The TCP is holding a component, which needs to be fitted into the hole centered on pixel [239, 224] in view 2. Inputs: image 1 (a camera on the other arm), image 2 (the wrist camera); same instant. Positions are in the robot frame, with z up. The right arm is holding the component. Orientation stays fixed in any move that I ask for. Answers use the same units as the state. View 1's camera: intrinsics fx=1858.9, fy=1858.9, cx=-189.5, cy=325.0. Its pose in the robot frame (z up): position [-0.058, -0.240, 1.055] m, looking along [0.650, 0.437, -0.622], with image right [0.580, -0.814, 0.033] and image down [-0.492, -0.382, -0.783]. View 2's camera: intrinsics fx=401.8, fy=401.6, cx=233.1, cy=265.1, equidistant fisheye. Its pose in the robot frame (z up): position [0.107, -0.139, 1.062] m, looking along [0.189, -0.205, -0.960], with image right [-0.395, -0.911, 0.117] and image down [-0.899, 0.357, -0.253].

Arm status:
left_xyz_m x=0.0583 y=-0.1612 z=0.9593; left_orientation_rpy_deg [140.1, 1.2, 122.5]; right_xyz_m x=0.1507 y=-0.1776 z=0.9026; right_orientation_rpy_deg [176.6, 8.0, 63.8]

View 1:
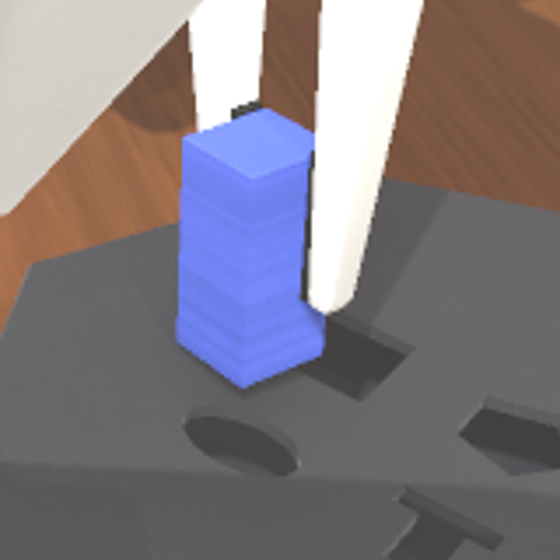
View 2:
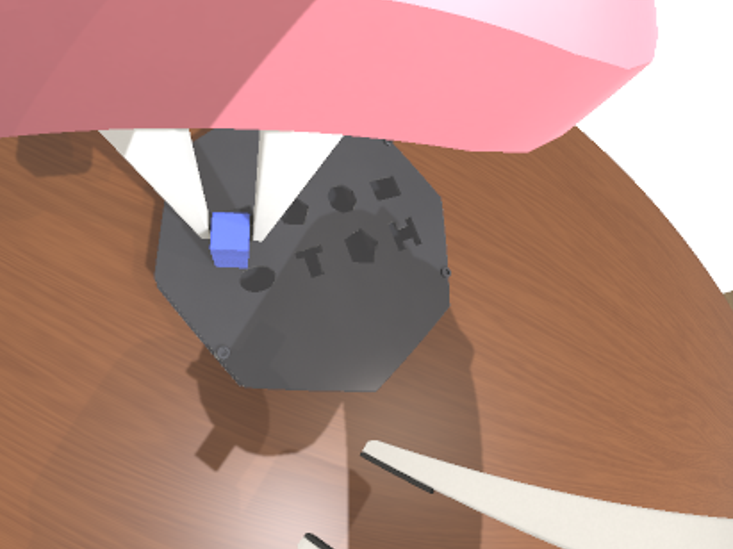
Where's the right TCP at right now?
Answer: x=0.1507 y=-0.1776 z=0.9026

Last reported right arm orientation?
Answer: [176.6, 8.0, 63.8]

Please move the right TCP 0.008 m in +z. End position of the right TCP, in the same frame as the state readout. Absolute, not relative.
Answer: x=0.1507 y=-0.1776 z=0.9106

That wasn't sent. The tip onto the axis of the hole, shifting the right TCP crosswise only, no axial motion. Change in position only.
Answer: x=0.0116 y=-0.0089 z=0.0000
